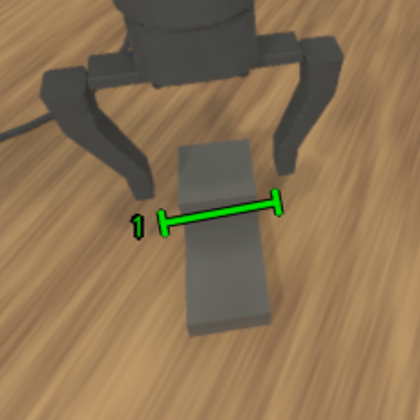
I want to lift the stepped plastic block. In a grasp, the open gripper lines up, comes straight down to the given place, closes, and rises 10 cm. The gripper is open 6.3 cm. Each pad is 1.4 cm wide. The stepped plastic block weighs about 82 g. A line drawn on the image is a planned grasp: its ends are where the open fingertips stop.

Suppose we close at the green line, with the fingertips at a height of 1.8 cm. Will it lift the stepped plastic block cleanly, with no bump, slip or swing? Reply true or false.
true
